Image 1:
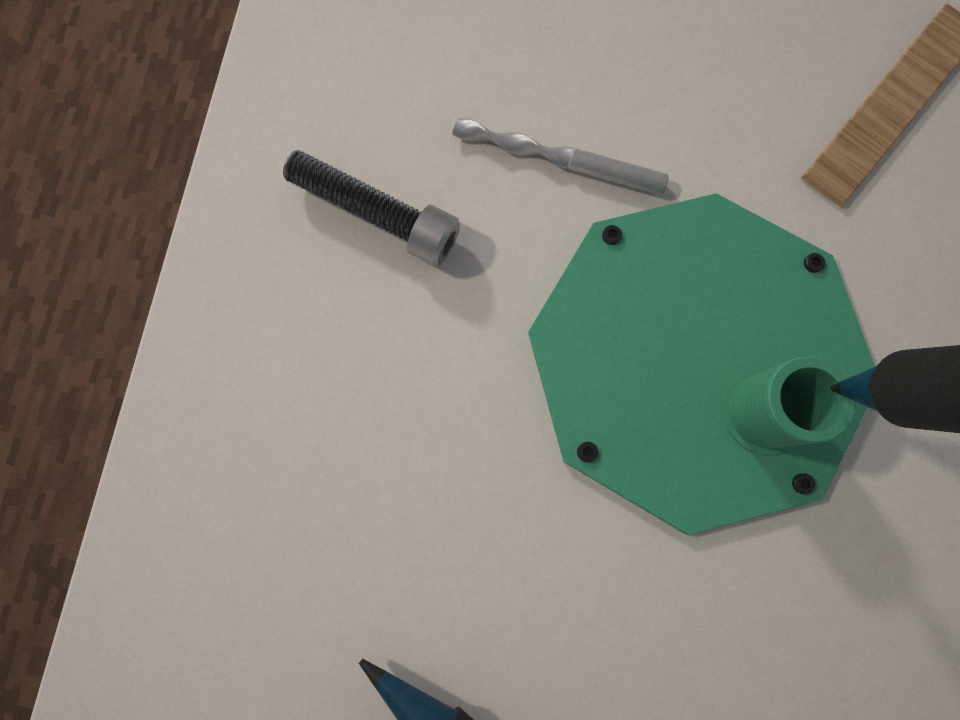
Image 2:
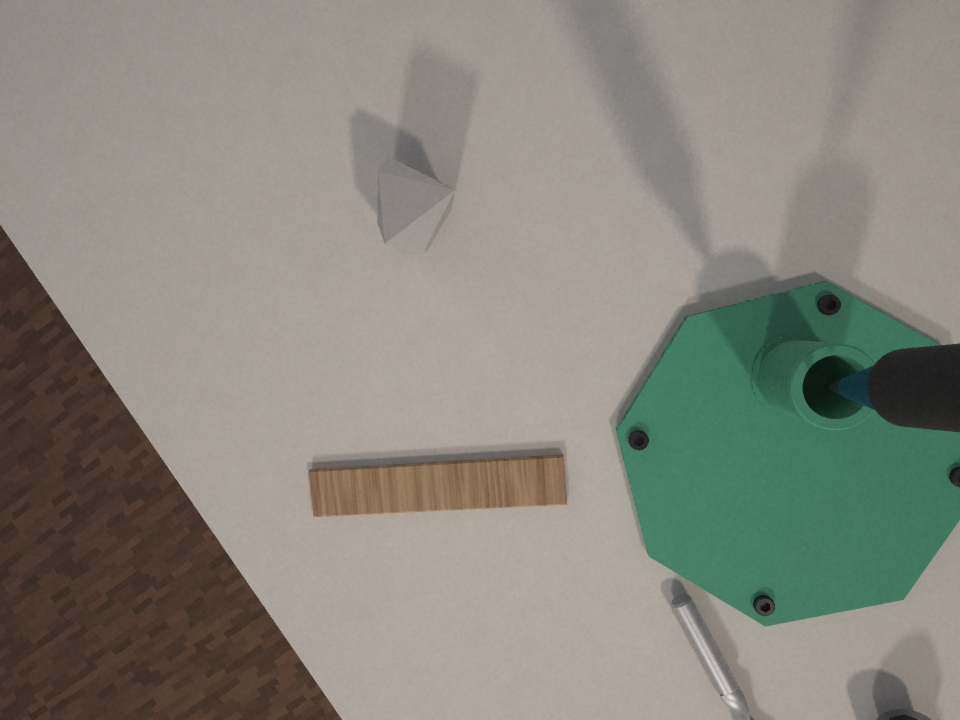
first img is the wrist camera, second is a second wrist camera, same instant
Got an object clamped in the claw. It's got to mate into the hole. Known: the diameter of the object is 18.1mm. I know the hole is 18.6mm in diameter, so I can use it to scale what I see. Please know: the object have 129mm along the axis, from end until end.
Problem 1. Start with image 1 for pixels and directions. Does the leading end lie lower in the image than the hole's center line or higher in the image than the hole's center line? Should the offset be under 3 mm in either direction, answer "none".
none
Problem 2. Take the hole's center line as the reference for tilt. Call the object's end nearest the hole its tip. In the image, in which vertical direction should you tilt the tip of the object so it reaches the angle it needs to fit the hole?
Down
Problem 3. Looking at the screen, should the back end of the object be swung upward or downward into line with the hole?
upward
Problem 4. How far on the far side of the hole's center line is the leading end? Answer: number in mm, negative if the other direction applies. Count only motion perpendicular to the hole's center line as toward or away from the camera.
4
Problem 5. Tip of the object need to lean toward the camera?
Yes
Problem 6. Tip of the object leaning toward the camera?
No
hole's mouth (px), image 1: (812, 398)
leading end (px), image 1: (833, 388)
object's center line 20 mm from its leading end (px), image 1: (877, 388)
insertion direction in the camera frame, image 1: [0.00, 0.19, 0.98]
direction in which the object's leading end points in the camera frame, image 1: [0.01, 0.04, 1.00]
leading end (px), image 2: (831, 387)
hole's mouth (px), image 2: (836, 387)
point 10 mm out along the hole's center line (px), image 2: (852, 391)
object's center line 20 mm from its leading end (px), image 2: (875, 387)
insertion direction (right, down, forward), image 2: [0.12, -0.06, 0.99]
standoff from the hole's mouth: 6 mm
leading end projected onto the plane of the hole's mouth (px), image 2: (822, 385)
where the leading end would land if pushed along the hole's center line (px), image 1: (822, 391)
